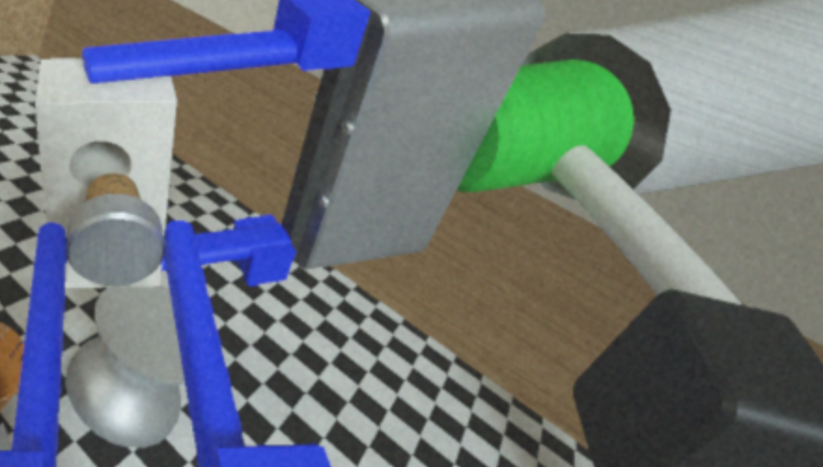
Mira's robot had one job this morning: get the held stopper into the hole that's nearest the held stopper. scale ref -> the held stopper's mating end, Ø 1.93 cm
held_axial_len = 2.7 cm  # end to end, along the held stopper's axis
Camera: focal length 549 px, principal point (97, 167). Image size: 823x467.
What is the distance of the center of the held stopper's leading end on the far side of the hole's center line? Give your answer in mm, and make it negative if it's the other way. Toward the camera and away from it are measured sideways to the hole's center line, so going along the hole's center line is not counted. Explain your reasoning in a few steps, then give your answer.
Leading end at (112, 193), hole at (100, 166)
Gap along the axis ≈ 7.8 mm
Pushed straight in, it lands at (111, 177)
Its miss has a component of 11.9 px away from the camera
Scale that way ≈ 2.44 px/mm
Offset = 11.9 / 2.44 = 4.9 mm
Answer: +4.9
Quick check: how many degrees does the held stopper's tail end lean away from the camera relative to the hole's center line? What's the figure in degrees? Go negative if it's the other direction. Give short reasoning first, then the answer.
Leading end at (112, 193)
20 mm back along its center line: (114, 237)
If it were straight, that would be at (115, 240)
The difference has a component of 3.3 px towards the camera
At about 2.5 px/mm, that's 3.3 / 2.5 = 1.3 mm
Its tail end leans asin(1.3 / 20) = 4° that way, so its leading end points away from the camera
Answer: -4
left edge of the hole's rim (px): (69, 167)
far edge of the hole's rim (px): (101, 189)
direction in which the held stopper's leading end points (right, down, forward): [-0.01, -0.57, 0.82]
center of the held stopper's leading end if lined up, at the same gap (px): (101, 182)
